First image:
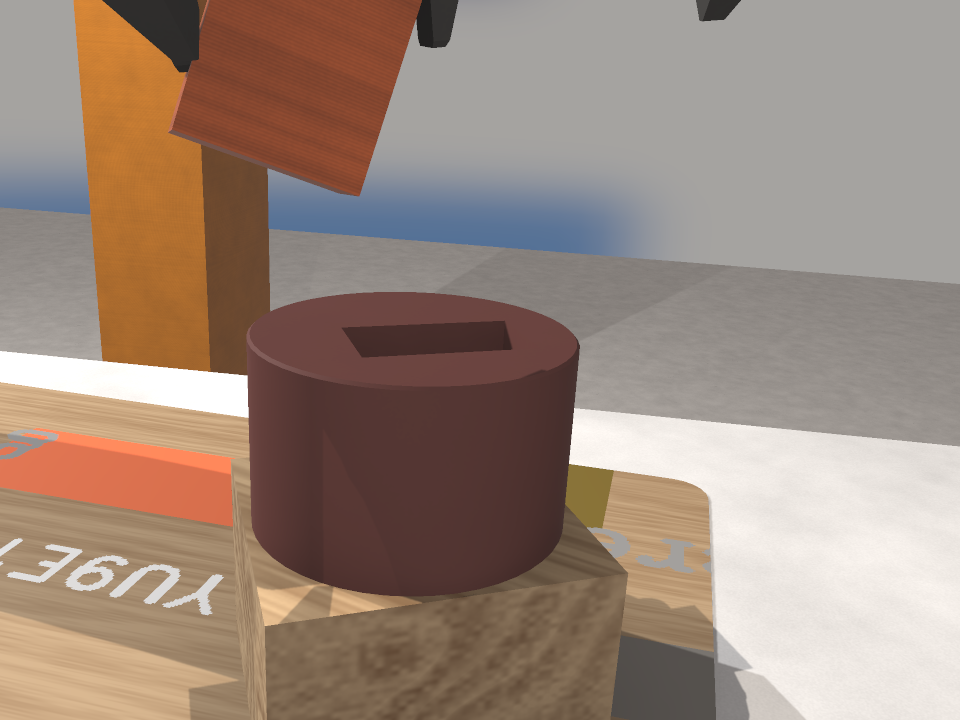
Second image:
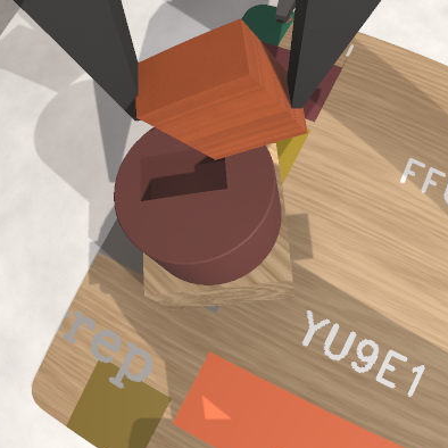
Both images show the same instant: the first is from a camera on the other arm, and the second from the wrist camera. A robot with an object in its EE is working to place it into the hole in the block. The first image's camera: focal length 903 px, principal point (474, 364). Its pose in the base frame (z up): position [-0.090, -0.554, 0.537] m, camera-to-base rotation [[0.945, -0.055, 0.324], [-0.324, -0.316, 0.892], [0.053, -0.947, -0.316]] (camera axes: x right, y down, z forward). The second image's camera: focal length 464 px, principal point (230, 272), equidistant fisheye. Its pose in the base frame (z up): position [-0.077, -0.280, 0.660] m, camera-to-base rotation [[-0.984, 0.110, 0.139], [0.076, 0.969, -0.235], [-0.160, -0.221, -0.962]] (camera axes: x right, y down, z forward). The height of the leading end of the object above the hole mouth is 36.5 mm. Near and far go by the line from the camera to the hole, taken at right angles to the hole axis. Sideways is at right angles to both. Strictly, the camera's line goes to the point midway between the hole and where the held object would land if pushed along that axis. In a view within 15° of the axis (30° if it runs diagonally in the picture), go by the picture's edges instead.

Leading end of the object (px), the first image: (262, 164)
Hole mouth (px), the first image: (439, 337)
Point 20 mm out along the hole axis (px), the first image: (443, 247)
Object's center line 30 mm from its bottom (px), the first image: (308, 15)
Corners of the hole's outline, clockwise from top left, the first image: (341, 327), (504, 320), (540, 348), (362, 357)
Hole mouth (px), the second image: (182, 172)
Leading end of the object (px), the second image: (256, 123)
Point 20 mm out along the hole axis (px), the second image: (169, 152)
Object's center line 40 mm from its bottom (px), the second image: (198, 77)
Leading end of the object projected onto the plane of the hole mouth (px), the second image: (265, 166)
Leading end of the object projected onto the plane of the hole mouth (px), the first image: (266, 341)
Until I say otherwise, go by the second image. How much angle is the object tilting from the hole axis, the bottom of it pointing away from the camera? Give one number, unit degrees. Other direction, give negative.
1
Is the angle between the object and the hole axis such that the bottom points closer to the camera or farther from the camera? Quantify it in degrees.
Farther, 1°
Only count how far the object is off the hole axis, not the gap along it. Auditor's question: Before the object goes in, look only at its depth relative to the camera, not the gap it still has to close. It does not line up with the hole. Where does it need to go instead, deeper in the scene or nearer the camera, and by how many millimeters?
Deeper in the scene, 12.9 mm
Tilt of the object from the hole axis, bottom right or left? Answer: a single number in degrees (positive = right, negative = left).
20
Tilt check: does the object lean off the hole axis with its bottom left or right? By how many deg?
Right, 20°
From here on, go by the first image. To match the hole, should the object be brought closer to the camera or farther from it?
Farther
